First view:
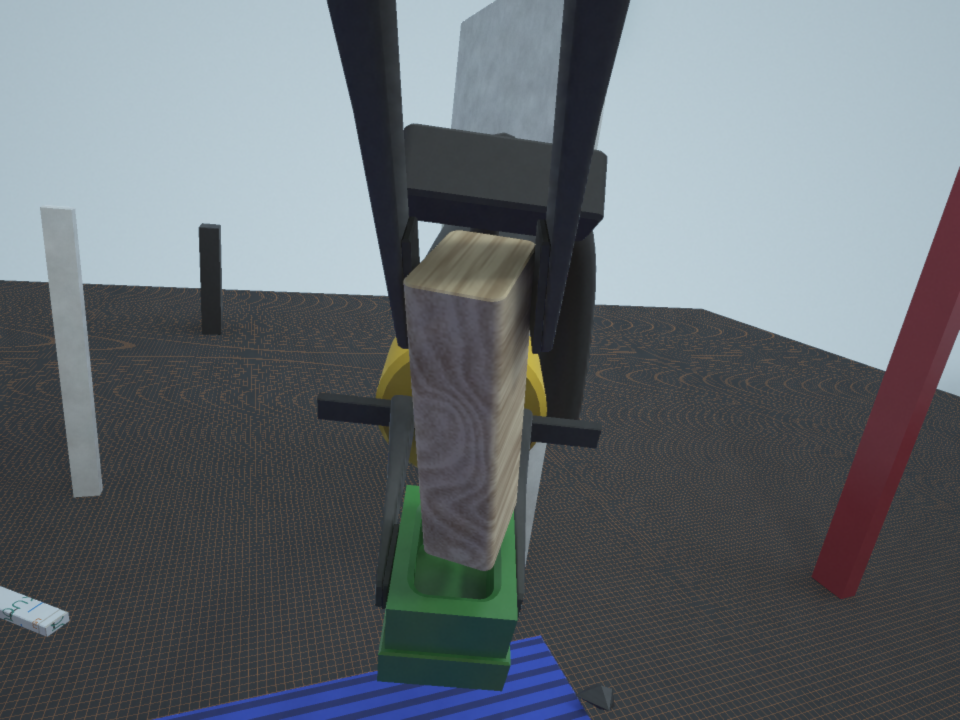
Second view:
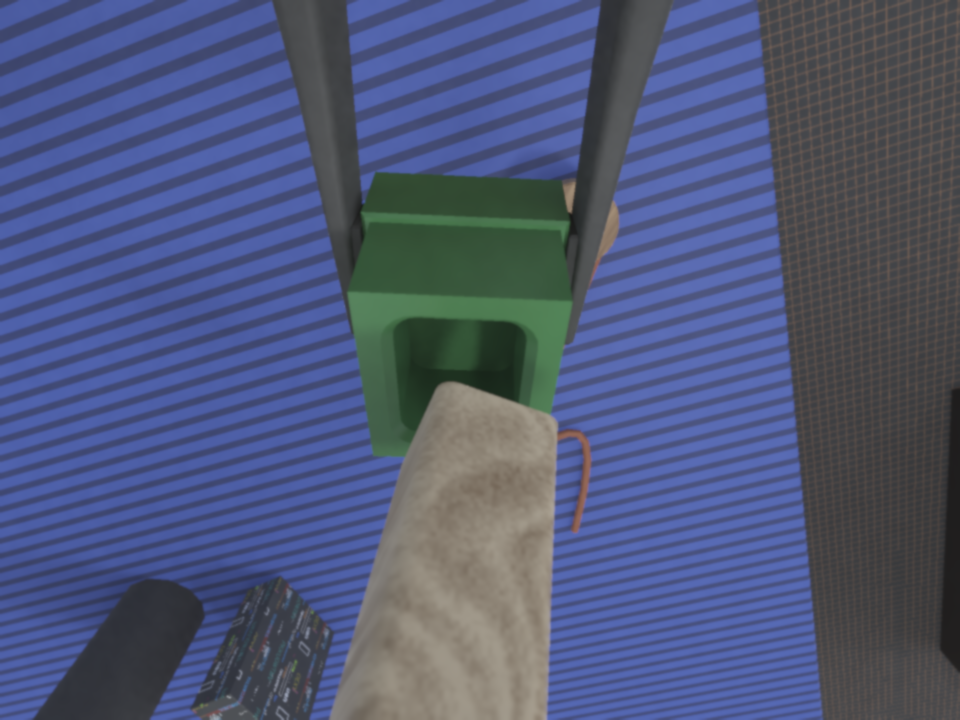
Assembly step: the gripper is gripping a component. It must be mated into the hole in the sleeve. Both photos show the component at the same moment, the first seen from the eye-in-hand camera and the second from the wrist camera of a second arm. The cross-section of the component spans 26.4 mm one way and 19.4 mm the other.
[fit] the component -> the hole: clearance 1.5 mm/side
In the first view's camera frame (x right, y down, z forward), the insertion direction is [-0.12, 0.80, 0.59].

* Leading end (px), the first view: (472, 523)
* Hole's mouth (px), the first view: (456, 545)
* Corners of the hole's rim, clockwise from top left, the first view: (423, 501), (495, 508), (495, 597), (411, 589)
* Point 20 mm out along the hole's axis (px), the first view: (464, 501)
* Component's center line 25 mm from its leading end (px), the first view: (472, 460)
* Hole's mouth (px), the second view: (458, 389)
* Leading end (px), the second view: (474, 446)
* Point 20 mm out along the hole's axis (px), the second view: (452, 485)
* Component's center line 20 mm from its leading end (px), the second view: (454, 561)
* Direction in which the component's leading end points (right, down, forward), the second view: [0.13, -0.68, 0.72]
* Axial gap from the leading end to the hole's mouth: 11.9 mm
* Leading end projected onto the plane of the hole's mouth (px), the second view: (476, 393)
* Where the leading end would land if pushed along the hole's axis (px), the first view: (467, 549)

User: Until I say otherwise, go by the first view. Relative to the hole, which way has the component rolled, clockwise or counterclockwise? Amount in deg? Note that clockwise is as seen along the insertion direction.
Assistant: 18° clockwise

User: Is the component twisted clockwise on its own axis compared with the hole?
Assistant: Yes

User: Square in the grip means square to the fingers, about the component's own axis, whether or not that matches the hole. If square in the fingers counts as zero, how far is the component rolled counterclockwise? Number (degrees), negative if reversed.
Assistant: -18

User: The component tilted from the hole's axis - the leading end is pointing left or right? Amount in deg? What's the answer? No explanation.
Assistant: 6° right

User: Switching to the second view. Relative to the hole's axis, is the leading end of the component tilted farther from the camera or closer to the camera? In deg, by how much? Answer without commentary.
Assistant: 0°
